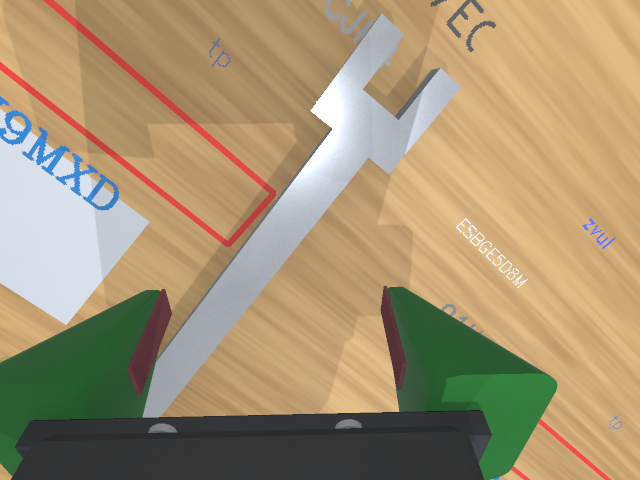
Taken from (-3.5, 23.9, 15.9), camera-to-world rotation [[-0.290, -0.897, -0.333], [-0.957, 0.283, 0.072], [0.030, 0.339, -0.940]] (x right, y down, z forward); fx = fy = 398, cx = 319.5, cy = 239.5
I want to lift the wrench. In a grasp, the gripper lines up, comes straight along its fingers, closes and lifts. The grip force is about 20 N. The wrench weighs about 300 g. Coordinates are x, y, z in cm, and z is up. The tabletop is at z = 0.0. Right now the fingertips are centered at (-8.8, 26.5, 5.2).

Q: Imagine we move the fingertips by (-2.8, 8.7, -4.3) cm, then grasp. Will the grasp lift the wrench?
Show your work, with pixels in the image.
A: Open fingertips: (45, 362) and (191, 359)
Their height above the table: 0.9 cm
Way in: a finger hits the wrench at (192, 370).
Answer: No

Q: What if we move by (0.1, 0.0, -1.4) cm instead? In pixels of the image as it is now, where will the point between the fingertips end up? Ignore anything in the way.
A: (277, 276)

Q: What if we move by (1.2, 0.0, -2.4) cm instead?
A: (270, 237)
